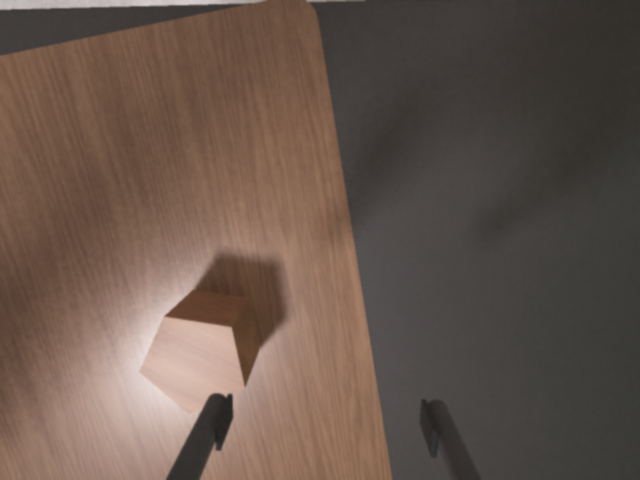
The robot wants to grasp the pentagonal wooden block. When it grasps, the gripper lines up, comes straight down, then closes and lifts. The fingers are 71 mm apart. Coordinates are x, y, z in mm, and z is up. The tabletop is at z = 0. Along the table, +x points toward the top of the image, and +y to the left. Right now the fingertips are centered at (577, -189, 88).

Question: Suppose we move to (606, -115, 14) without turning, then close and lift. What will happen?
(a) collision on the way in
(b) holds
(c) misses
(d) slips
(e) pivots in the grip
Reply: c

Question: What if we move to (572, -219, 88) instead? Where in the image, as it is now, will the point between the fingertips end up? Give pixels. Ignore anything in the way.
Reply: (404, 421)

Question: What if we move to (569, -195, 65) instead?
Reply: (338, 391)

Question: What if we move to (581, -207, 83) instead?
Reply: (371, 391)

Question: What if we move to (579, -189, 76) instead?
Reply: (326, 385)

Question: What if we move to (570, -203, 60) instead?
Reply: (356, 382)

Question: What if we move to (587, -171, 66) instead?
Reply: (285, 352)

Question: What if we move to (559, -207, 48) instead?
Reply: (362, 389)

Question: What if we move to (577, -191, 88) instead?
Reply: (329, 407)
